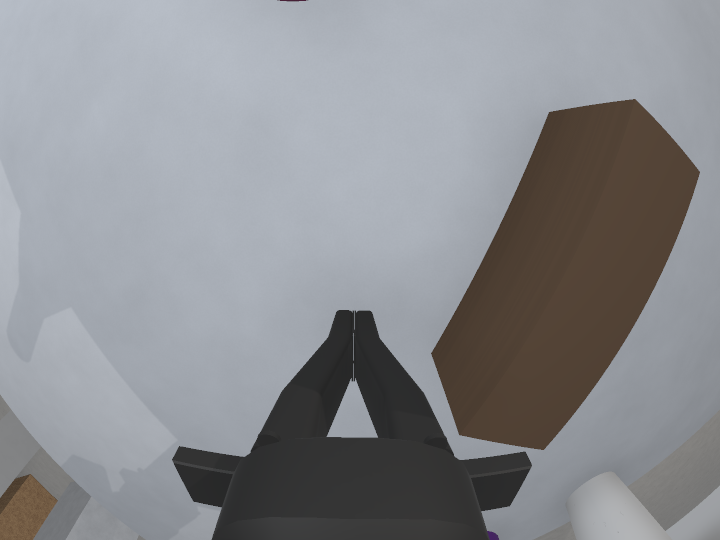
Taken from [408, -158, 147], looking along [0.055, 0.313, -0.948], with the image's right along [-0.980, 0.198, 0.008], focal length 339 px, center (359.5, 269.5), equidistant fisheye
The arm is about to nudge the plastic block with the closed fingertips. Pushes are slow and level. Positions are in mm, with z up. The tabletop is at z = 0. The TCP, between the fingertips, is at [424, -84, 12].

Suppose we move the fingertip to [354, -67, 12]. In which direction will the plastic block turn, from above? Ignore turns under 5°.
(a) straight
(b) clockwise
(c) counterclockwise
c
